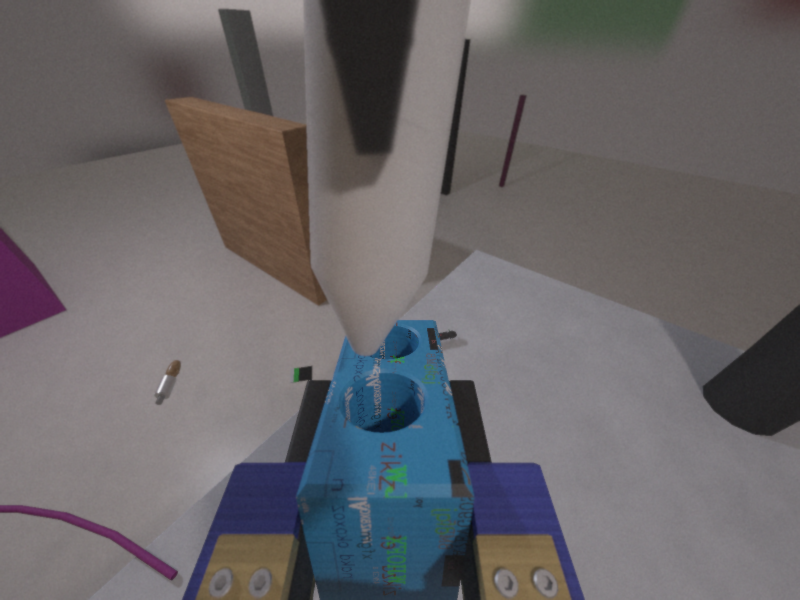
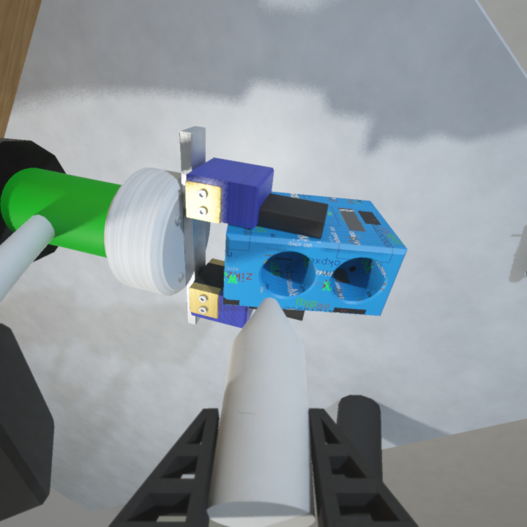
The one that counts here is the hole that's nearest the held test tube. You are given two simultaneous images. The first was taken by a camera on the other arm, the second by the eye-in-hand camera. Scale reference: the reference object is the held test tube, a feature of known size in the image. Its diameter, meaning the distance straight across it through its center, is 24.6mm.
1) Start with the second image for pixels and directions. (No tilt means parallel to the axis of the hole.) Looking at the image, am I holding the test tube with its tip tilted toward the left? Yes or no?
No
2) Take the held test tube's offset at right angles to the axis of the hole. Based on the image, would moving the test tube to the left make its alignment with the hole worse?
Yes
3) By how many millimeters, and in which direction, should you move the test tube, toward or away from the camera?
5 mm away from the camera
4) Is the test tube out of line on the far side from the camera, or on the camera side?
On the camera side, 5 mm.
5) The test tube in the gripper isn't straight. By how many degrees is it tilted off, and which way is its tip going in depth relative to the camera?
6°, tip toward the camera
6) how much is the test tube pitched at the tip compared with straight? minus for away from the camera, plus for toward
+6°
